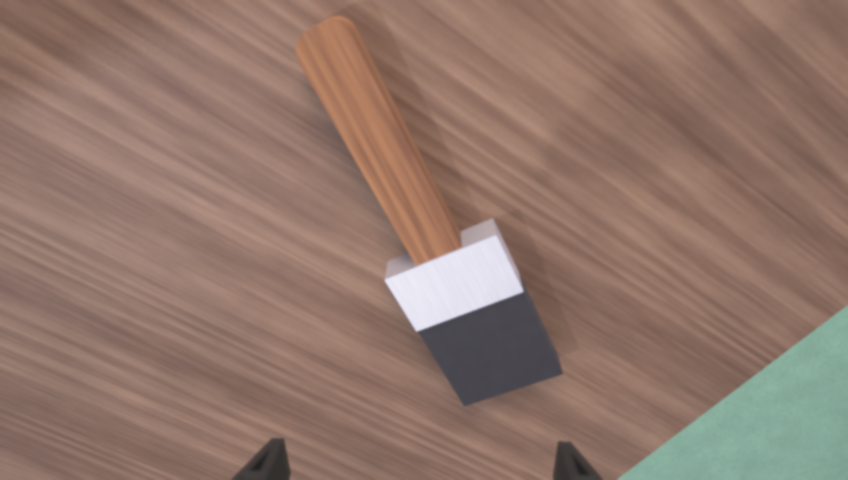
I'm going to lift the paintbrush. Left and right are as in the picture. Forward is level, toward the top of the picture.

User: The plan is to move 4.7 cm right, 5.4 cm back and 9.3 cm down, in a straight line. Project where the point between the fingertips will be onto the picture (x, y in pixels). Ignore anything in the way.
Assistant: (540, 359)

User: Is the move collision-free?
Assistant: No.
